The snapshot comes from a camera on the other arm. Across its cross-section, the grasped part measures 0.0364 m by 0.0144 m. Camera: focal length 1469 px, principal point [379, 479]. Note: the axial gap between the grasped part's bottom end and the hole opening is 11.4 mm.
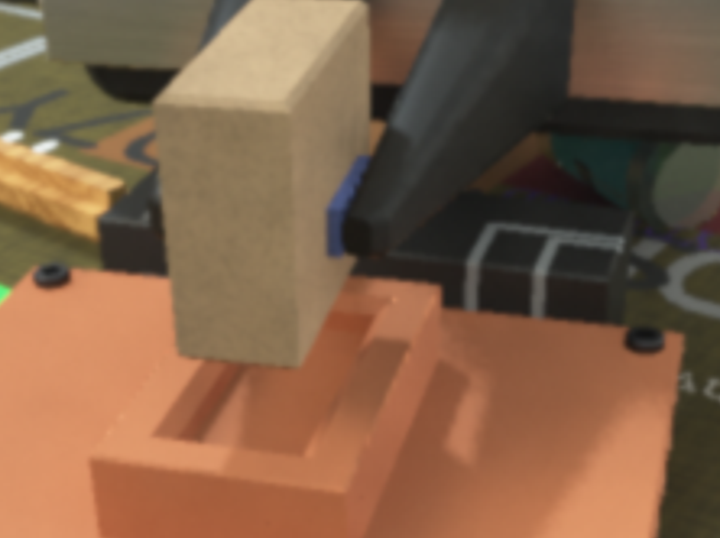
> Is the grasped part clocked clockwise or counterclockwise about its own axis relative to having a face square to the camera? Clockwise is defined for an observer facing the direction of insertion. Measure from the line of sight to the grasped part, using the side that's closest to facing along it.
Clockwise
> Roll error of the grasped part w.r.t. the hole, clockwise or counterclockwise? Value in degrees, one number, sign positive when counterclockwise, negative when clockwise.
1
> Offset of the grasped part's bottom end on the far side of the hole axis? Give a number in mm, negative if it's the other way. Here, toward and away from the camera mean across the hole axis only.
-3.7
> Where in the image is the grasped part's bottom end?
[281, 294]
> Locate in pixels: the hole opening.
[281, 361]
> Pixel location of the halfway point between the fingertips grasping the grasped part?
[264, 229]
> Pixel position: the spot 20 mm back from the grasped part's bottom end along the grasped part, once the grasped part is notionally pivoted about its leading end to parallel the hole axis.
[274, 137]
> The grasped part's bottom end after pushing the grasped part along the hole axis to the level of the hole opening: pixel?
[285, 375]
